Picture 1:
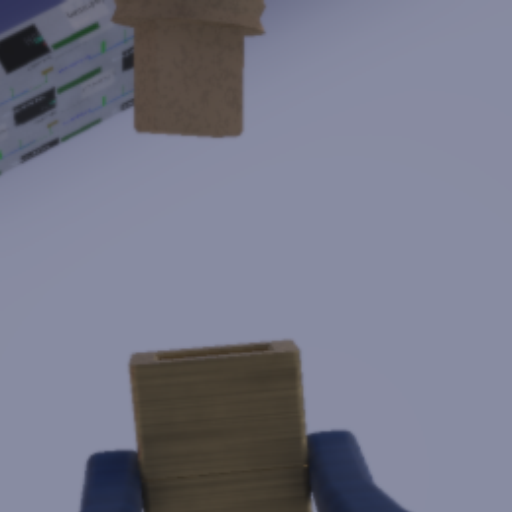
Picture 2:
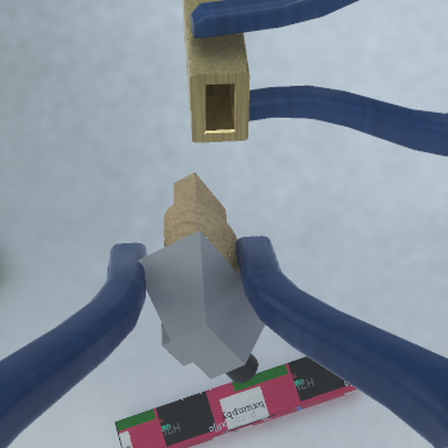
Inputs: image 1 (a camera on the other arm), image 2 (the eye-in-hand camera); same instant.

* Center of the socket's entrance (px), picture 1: (213, 351)
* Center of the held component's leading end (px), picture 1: (188, 134)
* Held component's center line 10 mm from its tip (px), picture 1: (189, 40)
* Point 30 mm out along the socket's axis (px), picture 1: (187, 70)
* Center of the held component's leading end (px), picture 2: (199, 195)
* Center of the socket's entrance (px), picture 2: (220, 109)
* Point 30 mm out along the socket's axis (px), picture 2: (231, 216)
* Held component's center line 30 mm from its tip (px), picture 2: (206, 313)
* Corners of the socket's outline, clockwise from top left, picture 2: (205, 86), (234, 84), (234, 130), (206, 132)
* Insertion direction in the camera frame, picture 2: [-0.08, -0.78, 0.63]
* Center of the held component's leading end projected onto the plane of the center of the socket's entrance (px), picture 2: (193, 111)
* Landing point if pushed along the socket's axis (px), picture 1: (208, 347)
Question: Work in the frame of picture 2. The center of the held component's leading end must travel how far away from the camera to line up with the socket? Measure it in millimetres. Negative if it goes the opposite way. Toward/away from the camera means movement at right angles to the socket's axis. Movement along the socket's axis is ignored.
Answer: -0.1
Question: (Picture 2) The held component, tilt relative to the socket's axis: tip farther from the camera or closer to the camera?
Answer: Farther
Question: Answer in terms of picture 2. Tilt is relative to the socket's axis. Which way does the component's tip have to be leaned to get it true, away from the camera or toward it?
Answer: Toward
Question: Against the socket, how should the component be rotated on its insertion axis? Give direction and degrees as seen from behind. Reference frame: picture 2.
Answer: Clockwise 31°
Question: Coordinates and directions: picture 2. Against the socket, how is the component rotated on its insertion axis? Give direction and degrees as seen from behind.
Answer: Anticlockwise 31°
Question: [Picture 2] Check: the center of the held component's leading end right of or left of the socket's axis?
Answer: Left
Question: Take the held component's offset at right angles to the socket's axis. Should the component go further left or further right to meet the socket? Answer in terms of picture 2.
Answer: right
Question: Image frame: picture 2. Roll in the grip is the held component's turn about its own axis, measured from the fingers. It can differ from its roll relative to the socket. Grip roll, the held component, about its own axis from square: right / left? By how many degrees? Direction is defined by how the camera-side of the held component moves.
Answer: Left, 31°
